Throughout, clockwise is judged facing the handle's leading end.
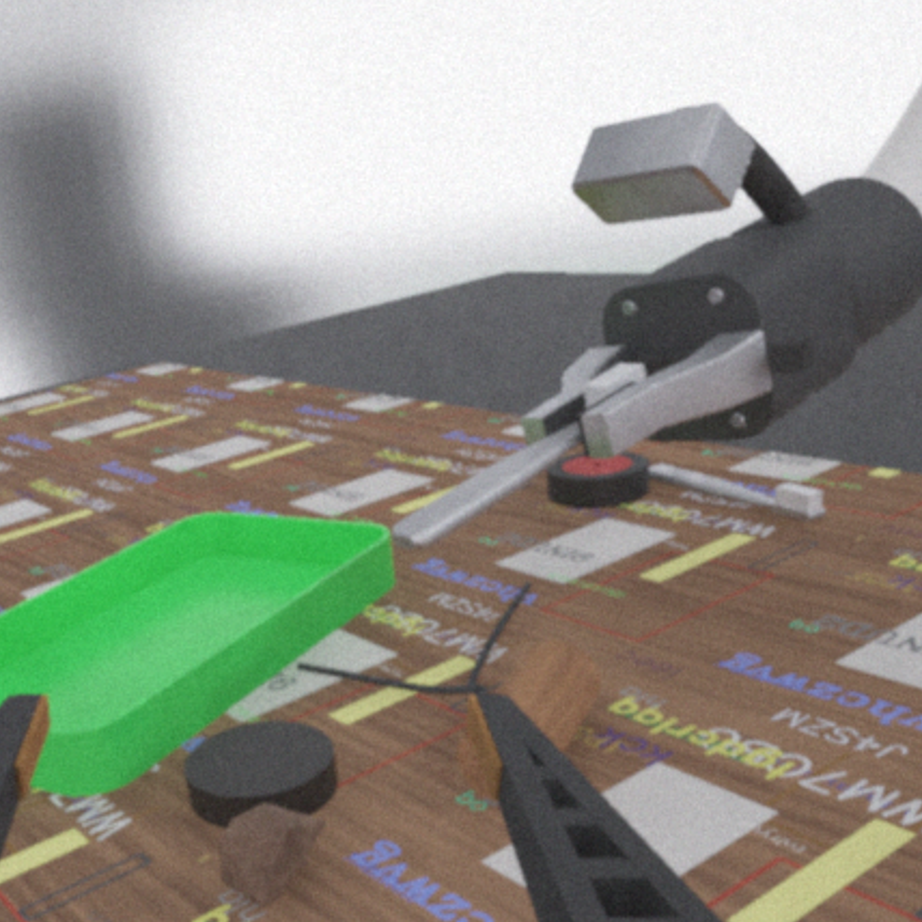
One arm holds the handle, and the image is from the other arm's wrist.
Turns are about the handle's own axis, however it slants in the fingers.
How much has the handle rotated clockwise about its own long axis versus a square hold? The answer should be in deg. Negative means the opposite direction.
8

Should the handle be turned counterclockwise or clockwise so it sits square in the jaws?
counterclockwise
